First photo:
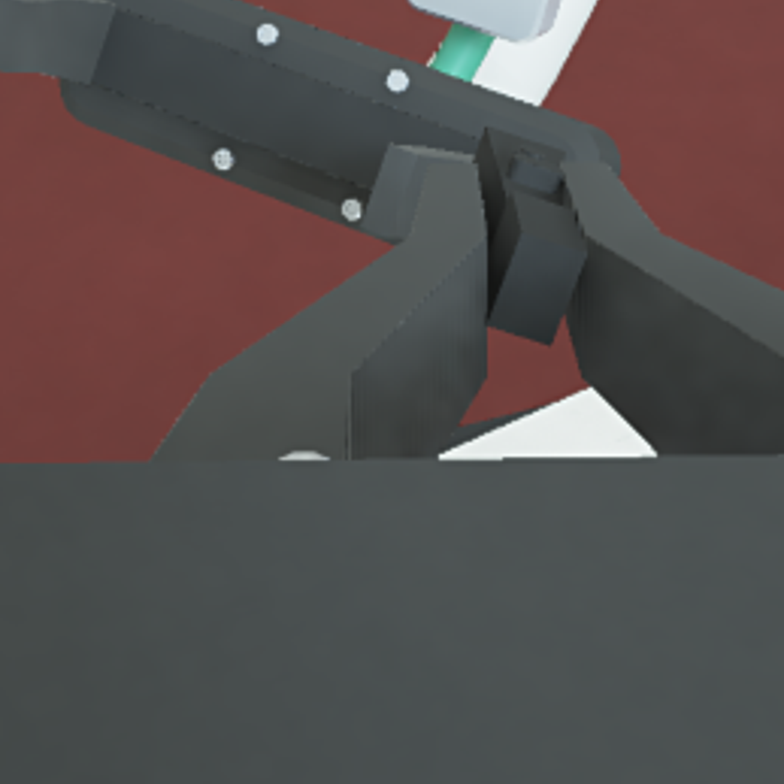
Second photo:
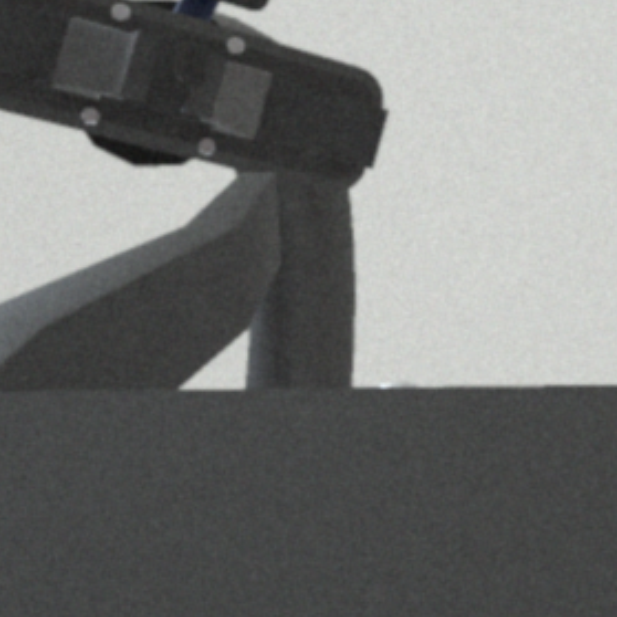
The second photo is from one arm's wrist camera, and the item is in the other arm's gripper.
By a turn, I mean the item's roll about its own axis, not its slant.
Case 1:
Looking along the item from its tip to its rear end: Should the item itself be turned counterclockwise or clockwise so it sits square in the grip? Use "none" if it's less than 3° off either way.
Clockwise

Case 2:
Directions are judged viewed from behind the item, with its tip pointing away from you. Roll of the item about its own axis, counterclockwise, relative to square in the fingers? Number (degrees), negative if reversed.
-19.3

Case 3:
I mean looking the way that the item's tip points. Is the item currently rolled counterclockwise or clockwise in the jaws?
Clockwise

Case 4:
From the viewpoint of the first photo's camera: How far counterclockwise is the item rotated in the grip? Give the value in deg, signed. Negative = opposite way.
-19.3

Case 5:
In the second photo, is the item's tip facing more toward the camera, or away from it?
Toward
